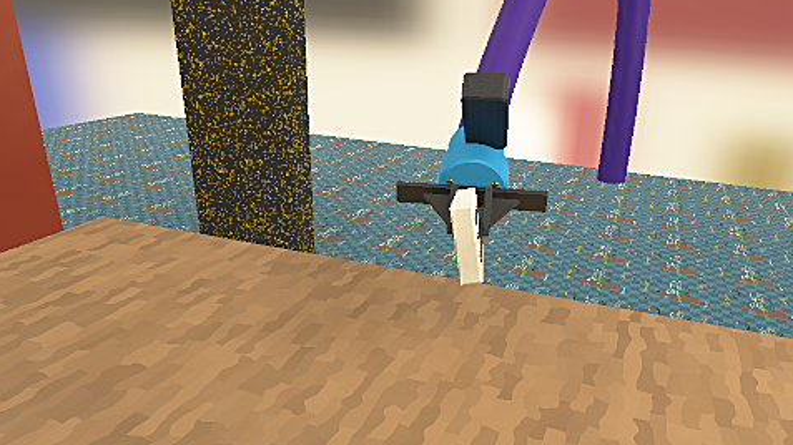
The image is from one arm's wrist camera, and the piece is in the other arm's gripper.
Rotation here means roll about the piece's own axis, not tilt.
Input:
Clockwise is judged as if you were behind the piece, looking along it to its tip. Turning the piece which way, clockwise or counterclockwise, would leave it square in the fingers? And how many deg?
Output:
Counterclockwise, 12°

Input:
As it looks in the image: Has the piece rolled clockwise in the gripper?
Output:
No

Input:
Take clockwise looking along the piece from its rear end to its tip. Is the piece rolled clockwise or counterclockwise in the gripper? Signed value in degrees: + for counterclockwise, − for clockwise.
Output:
-12

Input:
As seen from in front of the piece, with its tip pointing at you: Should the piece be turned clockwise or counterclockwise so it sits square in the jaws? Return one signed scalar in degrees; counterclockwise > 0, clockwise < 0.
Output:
-12
